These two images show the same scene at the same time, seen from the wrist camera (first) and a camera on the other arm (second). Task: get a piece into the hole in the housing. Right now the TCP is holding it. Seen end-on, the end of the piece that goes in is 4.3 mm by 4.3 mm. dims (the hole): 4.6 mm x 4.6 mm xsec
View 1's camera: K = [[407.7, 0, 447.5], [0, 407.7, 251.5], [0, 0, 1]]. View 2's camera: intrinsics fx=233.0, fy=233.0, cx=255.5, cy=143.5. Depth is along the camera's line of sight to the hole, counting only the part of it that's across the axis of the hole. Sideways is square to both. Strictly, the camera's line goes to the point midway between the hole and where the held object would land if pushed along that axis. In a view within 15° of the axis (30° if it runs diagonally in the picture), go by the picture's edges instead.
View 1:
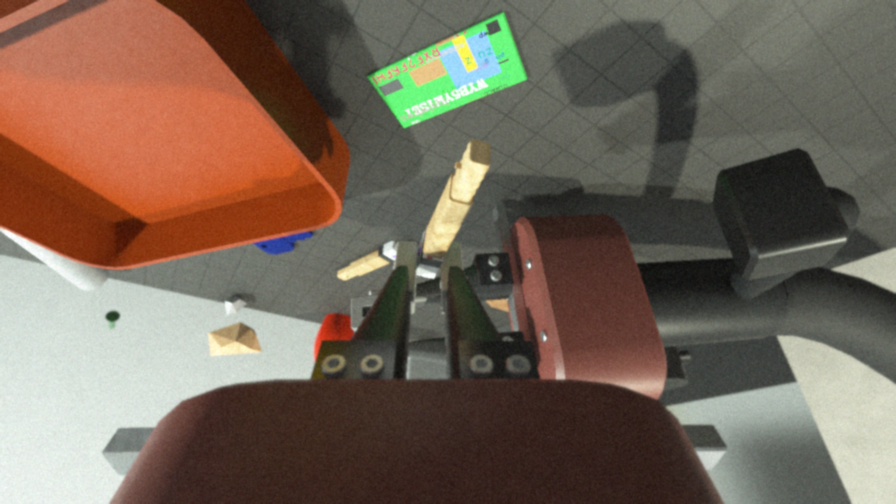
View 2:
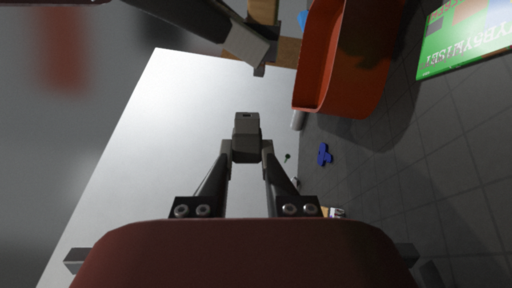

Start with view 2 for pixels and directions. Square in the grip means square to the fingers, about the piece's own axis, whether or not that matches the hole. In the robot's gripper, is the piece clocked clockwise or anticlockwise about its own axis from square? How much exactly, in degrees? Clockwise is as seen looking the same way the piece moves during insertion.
6° clockwise
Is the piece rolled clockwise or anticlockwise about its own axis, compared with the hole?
Clockwise
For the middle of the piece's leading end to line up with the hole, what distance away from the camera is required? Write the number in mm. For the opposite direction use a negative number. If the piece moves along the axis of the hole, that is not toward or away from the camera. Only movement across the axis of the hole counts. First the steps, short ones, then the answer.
View 2: tip at (259, 74), hole at (247, 115)
View 1: tip at (421, 268), hole at (367, 310)
Let g be the gap along the axis, d the offset away from view 2's camera, and s the offset to the right in view 2
s ≈ 5.5 mm
In view 2 it looks 16.9 mm out along the axis: 0.96 g + 0.28 d - 0.01 s = 16.9
In view 1 it looks 24.7 mm across the axis (right is positive): -0.79 d + 0.61 s = 24.7
Solving: g = 25.5 mm, d = -27.0 mm
So: 27.0
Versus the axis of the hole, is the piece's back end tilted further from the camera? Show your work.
If it were straight, the piece would be seen about 83° from end-on
It's seen about 63° from end-on
Its back end leans 83 - 63 = 20° nearer to the camera, so its tip points further from the camera
So: No
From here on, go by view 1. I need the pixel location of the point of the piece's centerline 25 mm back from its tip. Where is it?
(438, 235)
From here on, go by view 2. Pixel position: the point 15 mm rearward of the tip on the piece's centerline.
(261, 37)
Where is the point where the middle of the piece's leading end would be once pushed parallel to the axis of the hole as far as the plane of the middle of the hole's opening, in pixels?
(257, 132)
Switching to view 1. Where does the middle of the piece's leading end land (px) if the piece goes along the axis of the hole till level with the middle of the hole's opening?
(429, 291)
